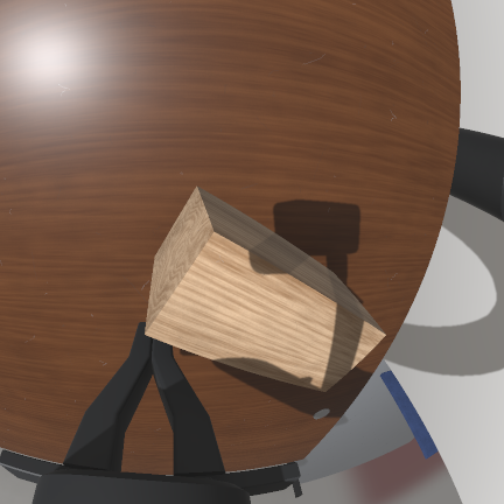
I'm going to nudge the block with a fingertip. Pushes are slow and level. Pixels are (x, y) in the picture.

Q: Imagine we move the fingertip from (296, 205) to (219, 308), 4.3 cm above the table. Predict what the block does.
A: It slides, and turns counterclockwise by about 40° (seen from above).
